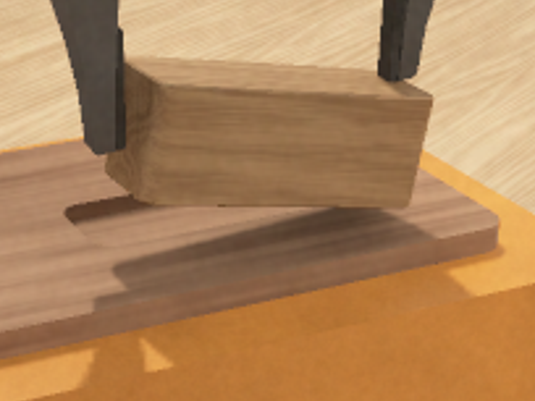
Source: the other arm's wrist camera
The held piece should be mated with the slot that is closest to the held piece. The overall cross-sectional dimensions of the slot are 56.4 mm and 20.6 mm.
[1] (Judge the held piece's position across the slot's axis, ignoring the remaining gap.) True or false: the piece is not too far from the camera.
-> True
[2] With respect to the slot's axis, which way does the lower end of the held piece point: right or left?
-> Left
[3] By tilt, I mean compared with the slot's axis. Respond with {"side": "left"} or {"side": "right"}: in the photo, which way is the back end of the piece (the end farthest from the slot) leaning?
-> {"side": "right"}
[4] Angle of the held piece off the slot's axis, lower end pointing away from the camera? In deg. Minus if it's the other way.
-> -6
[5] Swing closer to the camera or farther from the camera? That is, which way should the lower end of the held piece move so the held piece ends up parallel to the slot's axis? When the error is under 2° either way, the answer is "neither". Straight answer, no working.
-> Farther
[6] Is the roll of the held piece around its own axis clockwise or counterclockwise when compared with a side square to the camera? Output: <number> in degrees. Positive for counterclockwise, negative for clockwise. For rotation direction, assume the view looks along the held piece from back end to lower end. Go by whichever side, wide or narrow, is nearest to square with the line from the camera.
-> +32
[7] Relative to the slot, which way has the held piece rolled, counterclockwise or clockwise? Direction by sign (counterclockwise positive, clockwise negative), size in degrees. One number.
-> 0
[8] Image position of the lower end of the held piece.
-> (259, 189)
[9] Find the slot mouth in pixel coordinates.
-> (214, 202)
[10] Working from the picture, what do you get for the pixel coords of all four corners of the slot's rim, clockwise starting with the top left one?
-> (56, 207), (315, 160), (370, 196), (99, 249)
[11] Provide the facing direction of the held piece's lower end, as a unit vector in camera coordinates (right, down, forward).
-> [-0.15, 0.94, 0.32]
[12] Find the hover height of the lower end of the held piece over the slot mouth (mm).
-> 10
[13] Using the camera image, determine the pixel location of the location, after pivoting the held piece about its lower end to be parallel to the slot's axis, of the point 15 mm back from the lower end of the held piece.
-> (261, 109)
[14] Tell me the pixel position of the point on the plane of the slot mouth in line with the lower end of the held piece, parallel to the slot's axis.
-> (257, 238)
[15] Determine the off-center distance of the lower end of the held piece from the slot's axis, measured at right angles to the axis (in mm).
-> 18
